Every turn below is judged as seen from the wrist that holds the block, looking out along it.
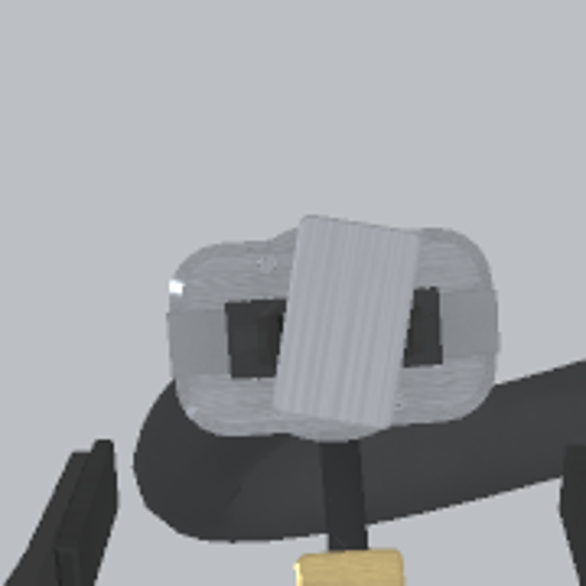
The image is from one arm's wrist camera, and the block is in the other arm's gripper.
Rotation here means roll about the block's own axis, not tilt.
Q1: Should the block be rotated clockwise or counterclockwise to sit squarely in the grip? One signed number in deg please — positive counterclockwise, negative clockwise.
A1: -13
